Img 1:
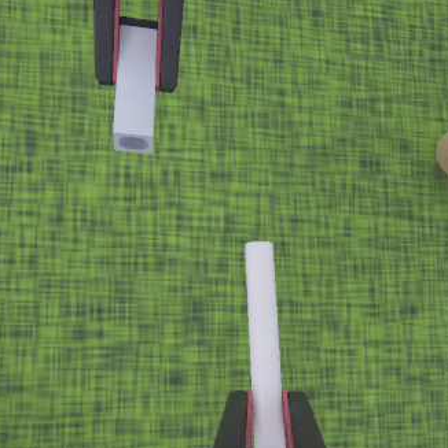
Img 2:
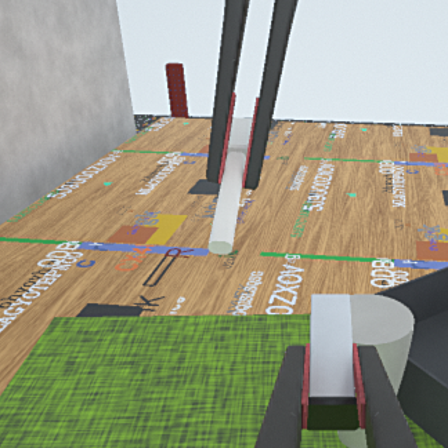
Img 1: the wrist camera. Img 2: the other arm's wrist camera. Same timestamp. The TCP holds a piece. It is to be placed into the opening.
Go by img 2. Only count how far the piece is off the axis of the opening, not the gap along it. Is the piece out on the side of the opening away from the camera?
Yes
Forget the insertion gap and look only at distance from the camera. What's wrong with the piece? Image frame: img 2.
Too far from the camera.
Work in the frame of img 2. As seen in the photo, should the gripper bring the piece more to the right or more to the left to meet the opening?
It should bring it more to the right.
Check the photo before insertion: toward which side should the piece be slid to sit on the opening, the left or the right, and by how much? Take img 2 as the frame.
The right, 33 mm
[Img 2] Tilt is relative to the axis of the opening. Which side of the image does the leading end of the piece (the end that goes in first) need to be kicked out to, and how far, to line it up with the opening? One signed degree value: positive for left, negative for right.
2°
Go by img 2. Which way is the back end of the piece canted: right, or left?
It's canted left.
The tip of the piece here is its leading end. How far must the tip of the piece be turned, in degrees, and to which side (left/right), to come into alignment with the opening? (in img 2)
2 degrees, left
